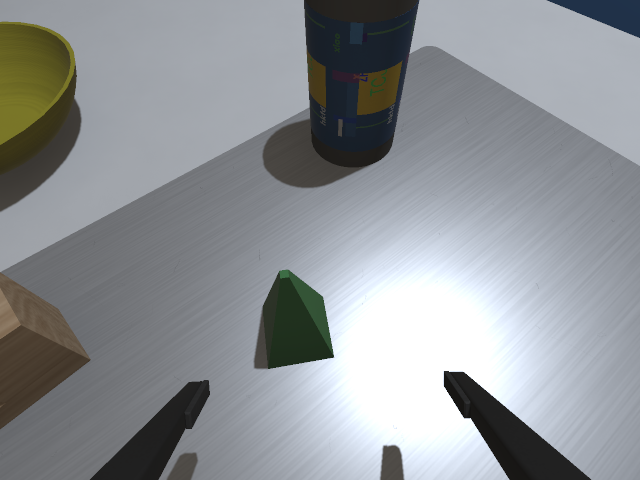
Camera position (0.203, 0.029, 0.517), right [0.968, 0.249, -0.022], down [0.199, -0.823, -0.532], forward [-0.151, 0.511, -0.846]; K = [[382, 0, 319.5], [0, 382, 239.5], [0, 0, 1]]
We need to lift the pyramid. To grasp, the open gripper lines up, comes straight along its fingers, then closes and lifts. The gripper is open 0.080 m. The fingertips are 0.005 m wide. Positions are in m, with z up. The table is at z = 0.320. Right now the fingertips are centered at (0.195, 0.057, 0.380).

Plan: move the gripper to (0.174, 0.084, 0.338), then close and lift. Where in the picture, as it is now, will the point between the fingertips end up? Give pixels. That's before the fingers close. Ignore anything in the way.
(297, 333)

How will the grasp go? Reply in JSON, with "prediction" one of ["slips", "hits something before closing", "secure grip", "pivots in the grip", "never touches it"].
{"prediction": "secure grip"}

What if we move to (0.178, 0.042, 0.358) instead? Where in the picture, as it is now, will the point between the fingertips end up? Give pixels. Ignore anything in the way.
(272, 422)

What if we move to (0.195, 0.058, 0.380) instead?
(327, 378)

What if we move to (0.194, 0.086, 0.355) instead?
(340, 327)
